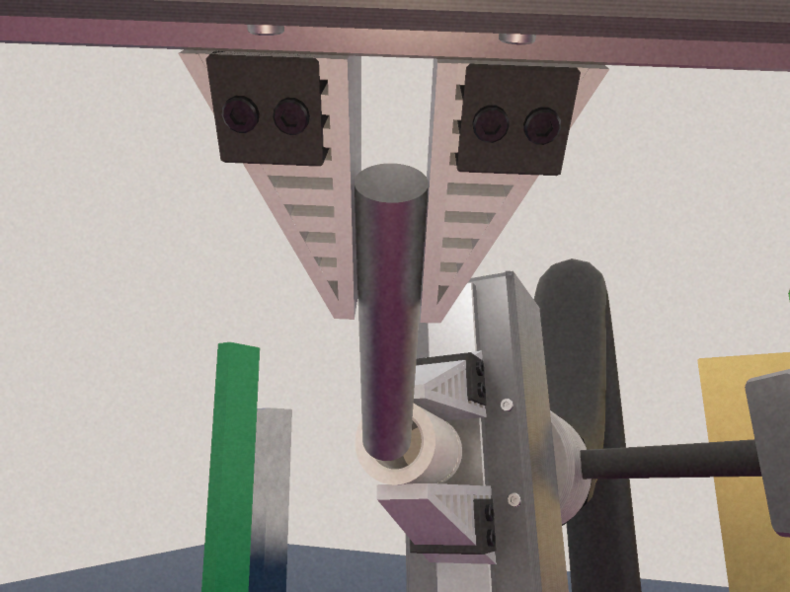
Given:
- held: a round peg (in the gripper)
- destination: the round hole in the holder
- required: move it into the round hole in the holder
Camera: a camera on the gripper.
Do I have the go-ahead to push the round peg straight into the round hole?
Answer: Not yet. Swing the round peg's back end 32° down in the image and 8° away from the camera, pivoting on its tip. Then guide it straight in.
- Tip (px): [386, 439]
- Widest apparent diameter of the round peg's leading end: 48 px
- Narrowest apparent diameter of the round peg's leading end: 41 px
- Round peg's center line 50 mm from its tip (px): [389, 313]
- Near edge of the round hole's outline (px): [419, 448]
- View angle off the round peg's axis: 33°
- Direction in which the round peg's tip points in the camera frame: [-0.02, 0.73, 0.68]
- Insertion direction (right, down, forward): [0.27, 0.30, 0.91]
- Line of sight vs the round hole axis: 16°
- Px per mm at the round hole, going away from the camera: 3.3
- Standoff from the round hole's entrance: 6.3 mm
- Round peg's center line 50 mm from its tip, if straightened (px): [317, 420]
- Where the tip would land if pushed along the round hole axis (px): [392, 441]
